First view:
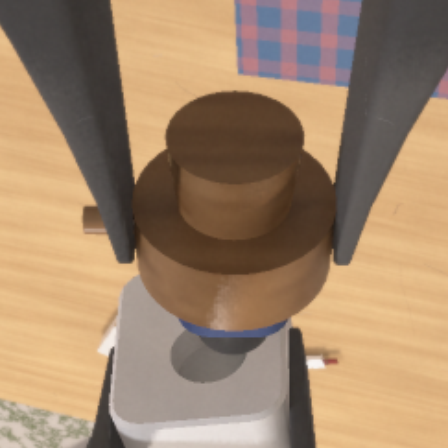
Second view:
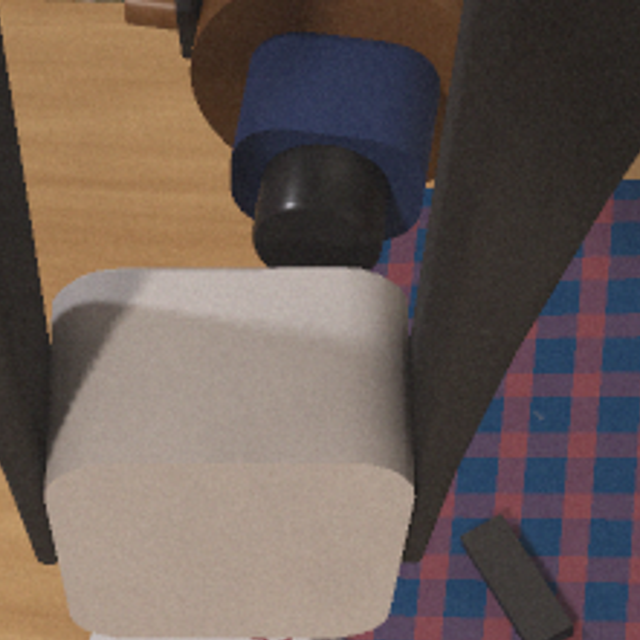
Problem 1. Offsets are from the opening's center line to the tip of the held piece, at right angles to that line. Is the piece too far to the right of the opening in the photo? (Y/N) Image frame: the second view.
Y

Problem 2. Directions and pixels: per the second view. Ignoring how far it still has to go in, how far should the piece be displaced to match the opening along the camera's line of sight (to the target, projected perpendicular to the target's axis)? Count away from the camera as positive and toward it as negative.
+2.6 mm

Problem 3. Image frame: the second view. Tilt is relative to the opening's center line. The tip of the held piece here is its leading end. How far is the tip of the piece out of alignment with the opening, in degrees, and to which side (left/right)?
10 degrees, left

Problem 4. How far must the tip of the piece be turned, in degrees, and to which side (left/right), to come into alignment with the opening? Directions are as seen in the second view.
10 degrees, right
